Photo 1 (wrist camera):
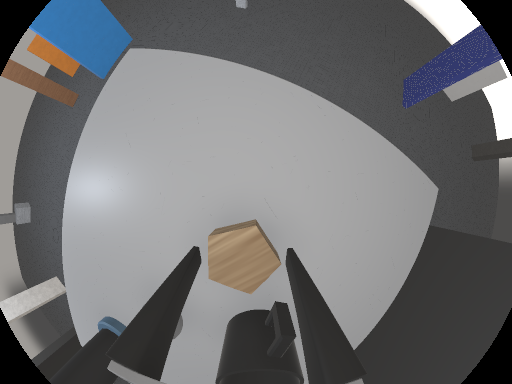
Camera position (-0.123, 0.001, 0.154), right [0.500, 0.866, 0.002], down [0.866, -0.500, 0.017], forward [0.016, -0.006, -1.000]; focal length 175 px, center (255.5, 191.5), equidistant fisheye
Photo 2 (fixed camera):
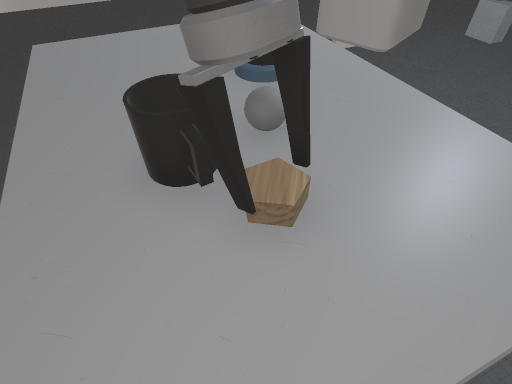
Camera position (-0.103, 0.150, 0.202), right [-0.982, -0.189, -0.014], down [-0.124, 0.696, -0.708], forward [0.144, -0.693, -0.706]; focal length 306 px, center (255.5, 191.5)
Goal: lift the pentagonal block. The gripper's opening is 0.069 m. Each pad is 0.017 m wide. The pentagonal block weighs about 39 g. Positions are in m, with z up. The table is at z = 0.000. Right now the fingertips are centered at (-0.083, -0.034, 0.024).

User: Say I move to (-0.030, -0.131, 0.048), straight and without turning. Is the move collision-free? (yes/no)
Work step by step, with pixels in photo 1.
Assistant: Path of the gripper's tip: (242, 256) to (183, 346)
Height above the table: 0.024 m to 0.048 m
After 0.009 m, a finger hits the pentagonal block at (281, 264).
Answer: no

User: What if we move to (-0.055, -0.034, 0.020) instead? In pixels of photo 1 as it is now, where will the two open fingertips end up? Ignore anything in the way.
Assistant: (219, 278) and (299, 278)
